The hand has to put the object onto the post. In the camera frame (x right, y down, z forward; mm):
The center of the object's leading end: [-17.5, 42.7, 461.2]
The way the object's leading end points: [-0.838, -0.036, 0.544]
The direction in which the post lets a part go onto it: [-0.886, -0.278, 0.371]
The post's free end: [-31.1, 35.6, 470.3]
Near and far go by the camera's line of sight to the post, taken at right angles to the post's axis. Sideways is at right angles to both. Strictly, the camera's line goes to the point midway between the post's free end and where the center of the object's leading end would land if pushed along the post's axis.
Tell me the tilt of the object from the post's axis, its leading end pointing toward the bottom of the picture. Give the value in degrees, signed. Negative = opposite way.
11

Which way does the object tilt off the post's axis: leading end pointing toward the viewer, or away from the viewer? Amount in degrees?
Away, 13 degrees

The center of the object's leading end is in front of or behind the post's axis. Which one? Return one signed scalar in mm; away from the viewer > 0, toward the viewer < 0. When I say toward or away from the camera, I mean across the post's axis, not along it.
-2.5

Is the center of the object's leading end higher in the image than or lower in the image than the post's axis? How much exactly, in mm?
Lower, 3.0 mm
